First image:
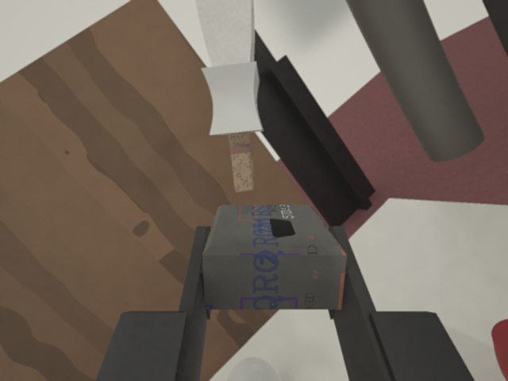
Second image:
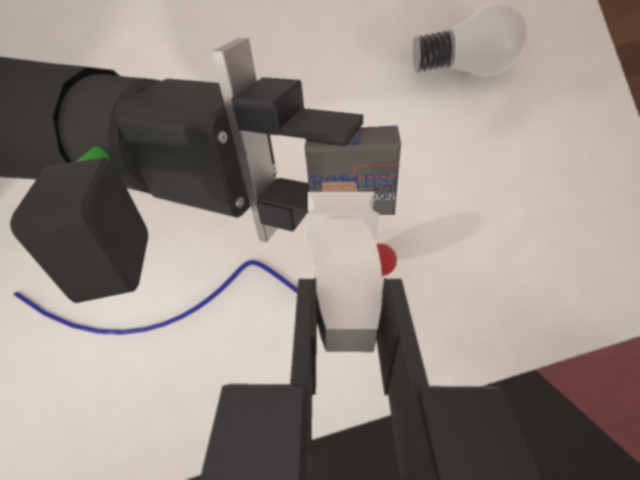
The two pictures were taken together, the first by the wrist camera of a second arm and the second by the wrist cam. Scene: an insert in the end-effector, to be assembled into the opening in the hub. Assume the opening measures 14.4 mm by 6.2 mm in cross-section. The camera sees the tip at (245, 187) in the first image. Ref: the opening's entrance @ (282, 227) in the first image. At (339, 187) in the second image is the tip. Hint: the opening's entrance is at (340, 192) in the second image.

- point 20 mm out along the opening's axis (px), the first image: (284, 156)
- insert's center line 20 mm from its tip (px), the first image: (238, 110)
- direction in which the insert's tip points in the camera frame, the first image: [0.10, 0.97, 0.21]
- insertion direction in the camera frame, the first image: [0.00, 0.96, 0.28]
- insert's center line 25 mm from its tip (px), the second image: (341, 223)
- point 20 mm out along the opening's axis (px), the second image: (339, 222)
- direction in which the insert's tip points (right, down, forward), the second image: [0.02, -0.61, 0.79]
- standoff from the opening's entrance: 11.6 mm
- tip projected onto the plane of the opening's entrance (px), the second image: (339, 171)
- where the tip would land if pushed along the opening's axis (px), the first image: (246, 227)
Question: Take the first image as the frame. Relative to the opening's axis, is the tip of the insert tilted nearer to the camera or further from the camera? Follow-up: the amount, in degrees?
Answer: nearer, 4 degrees
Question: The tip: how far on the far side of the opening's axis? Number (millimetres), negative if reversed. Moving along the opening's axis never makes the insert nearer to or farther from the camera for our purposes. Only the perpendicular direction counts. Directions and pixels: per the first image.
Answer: -0.7
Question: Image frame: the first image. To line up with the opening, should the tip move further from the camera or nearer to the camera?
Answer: further
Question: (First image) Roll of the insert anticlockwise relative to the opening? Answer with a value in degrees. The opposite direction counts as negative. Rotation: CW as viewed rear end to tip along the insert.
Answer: -4
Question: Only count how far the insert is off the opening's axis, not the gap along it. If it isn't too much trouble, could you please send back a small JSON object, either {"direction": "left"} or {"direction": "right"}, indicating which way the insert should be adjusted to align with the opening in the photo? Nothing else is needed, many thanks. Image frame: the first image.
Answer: {"direction": "right"}
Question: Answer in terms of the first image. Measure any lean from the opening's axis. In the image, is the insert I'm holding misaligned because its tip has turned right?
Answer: Yes
